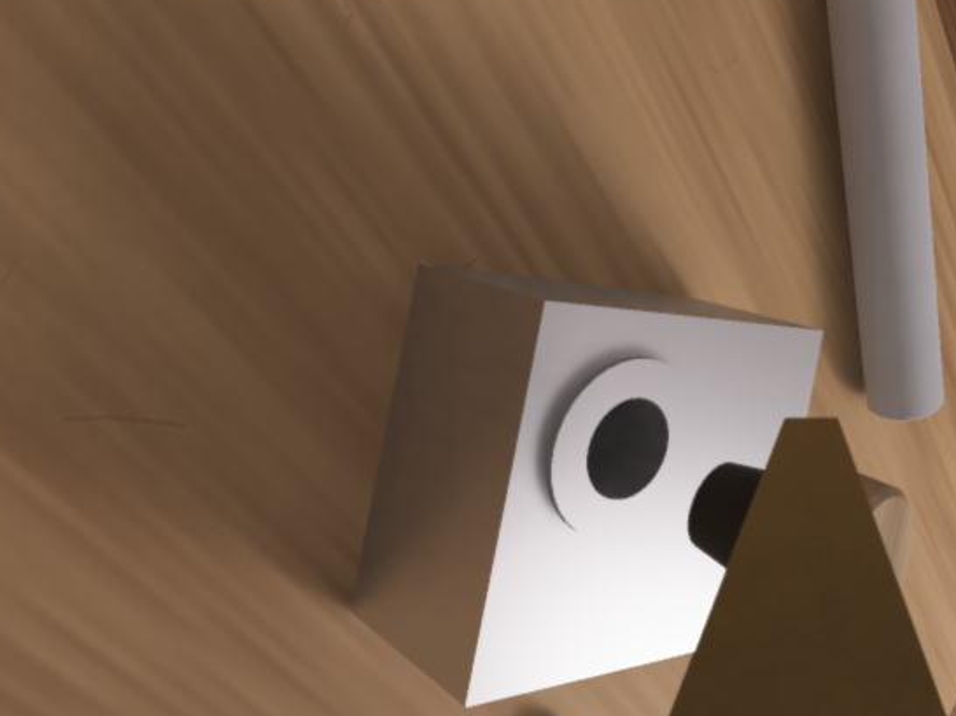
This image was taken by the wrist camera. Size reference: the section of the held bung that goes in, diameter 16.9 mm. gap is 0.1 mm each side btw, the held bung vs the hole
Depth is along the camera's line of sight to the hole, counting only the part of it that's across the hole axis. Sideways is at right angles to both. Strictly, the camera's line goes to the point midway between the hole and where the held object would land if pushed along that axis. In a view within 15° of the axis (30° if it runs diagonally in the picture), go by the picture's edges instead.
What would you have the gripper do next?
Swing the held bung's tail end 9° towards the camera, pivoting on its leading end. Shift the held bung 3 mm up in the image and 2 mm away from the camera. Then guide it straight in.
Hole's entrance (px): (629, 448)
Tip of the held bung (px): (716, 505)
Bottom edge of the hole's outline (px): (606, 498)
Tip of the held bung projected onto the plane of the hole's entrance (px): (613, 459)
